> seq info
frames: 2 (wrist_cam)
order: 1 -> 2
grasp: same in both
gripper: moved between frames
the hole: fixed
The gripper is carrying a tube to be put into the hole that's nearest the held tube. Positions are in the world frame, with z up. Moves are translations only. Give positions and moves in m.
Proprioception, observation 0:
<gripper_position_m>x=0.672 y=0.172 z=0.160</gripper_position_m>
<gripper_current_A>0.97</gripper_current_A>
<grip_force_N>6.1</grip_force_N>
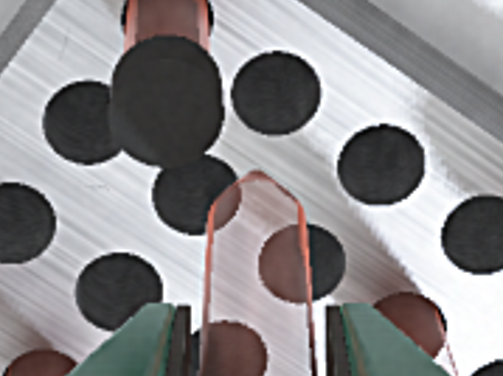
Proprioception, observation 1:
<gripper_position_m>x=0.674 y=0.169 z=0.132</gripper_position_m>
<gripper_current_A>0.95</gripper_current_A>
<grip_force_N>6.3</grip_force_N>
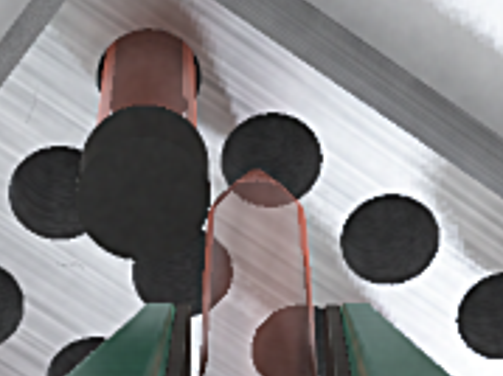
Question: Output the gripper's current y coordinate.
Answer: 0.169

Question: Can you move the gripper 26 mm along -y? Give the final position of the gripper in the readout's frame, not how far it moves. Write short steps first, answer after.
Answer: Now at x=0.674 y=0.169 z=0.132
Move by x=0.000 y=-0.026 z=0.000
x: 0.674 + 0.000 = 0.674
y: 0.169 - 0.026 = 0.143
z: 0.132 + 0.000 = 0.132
Answer: x=0.674 y=0.143 z=0.132

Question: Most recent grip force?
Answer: 6.3 N

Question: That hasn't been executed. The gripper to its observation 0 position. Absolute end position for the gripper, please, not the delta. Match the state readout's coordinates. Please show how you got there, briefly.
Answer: Now at x=0.674 y=0.169 z=0.132
Move by x=-0.002 y=0.003 z=0.028
x: 0.674 - 0.002 = 0.672
y: 0.169 + 0.003 = 0.172
z: 0.132 + 0.028 = 0.160
Answer: x=0.672 y=0.172 z=0.160
